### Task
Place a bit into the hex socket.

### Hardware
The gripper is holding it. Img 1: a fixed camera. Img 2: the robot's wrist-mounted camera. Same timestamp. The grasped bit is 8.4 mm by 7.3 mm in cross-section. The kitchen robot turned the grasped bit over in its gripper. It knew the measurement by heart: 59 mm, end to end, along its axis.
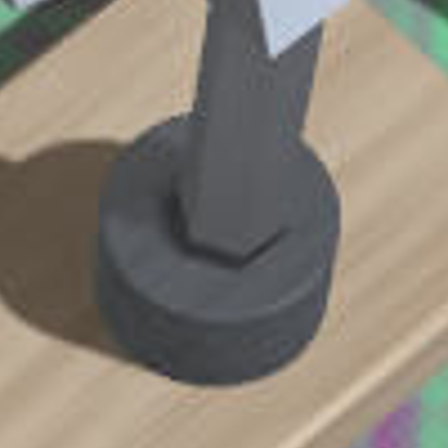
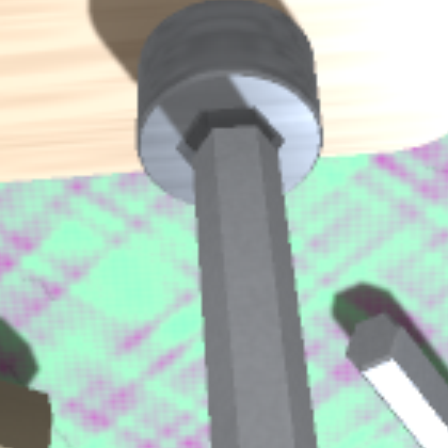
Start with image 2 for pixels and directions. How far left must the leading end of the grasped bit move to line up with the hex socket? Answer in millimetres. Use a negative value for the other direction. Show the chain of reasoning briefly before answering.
Tip at [234, 151], hex socket at [230, 144]
Gap along the axis ≈ 0.3 mm
Pushed straight in, it lands at [234, 149]
Its miss has a component of 4.4 px right
Scale that way ≈ 10.29 px/mm
Offset = 4.4 / 10.29 = 0.4 mm
So: +0.4
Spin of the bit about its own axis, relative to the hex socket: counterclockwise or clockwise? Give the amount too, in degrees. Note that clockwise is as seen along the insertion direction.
2° clockwise
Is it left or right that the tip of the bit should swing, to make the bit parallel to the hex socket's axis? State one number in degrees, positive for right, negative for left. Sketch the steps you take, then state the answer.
Tip at [234, 151]
30 mm back along its center line: [261, 420]
If it were straight, that would be at [248, 421]
The difference has a component of 13.3 px right
At about 12.5 px/mm, that's 13.3 / 12.5 = 1.1 mm
Its tail end leans asin(1.1 / 30) = 2° that way, so its tip points left
So: +2
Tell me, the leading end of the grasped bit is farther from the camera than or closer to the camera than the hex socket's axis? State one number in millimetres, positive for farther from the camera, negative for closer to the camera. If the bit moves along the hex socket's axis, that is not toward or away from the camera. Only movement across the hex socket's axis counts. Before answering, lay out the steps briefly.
Image 2: tip at [234, 151], hex socket at [230, 144]
Image 1: tip at [231, 213], hex socket at [220, 211]
Let g be the gap along the axis, d the offset away from image 2's camera, and s the offset to the right in image 2
s ≈ 0.4 mm
In image 2 it looks 0.7 mm out along the axis: 0.7 g + 0.72 d = 0.7
In image 1 it looks 0.0 mm out along the axis: 0.5 g - 0.57 d + 0.65 s = 0.0
Solving: g = 0.3 mm, d = 0.7 mm
So: +0.7
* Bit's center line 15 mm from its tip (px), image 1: [250, 105]
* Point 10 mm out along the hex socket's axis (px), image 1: [229, 144]
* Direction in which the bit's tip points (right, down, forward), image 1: [-0.06, 0.44, 0.89]
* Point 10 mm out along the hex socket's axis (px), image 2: [233, 222]
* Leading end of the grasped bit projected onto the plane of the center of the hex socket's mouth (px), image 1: [231, 214]
